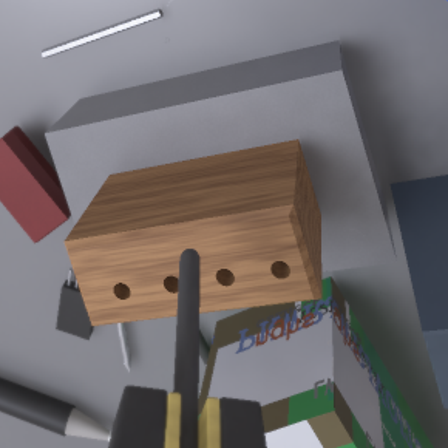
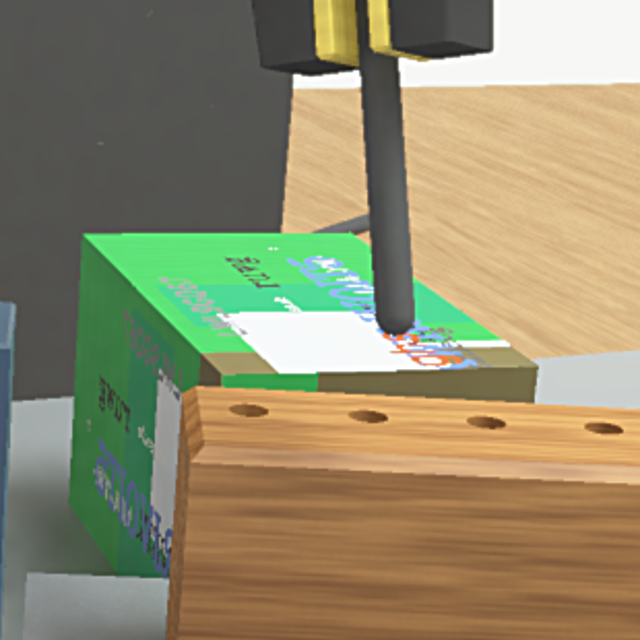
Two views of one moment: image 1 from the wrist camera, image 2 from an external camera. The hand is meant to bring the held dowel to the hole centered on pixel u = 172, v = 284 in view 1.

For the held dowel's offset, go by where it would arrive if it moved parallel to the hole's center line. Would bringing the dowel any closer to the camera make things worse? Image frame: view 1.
Yes
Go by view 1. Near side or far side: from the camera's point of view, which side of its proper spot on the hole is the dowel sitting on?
Near side
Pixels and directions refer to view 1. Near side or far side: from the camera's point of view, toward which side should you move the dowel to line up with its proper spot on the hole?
Far side
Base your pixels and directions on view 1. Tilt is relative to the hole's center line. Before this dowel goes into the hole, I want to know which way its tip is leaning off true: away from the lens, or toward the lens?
Toward the lens
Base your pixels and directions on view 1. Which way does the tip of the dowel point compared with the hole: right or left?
Left
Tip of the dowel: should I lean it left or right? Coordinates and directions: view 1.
Right.
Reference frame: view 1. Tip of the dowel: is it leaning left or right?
Left.
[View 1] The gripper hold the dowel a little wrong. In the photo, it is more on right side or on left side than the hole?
Right side
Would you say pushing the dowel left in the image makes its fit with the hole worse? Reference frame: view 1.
No
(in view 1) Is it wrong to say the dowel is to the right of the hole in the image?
No
